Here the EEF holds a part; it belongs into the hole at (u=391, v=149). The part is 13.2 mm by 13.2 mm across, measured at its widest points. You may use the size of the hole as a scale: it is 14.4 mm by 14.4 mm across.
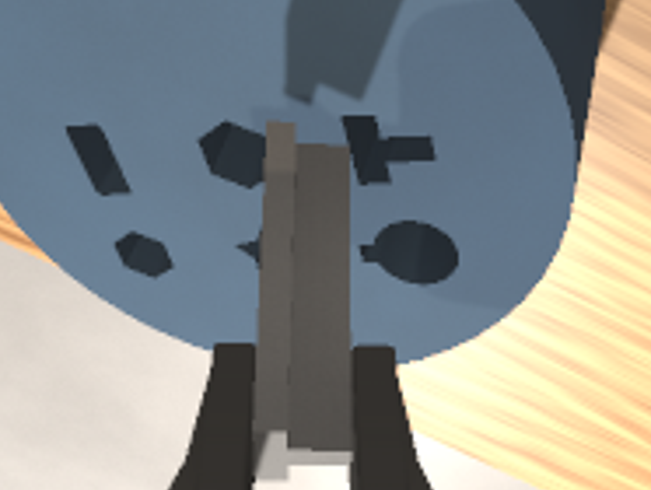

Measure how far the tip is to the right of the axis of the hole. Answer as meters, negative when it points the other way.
-0.0127
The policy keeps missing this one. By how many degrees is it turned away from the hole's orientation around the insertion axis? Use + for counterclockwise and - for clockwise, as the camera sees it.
-16°
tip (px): x=308, y=152
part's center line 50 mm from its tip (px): x=303, y=413
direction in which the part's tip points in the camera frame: [0.01, -0.85, 0.53]
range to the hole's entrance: 19.6 cm
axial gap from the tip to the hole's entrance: 0.0078 m
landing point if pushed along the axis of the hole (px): x=319, y=122
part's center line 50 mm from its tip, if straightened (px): x=218, y=389
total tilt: 14 degrees
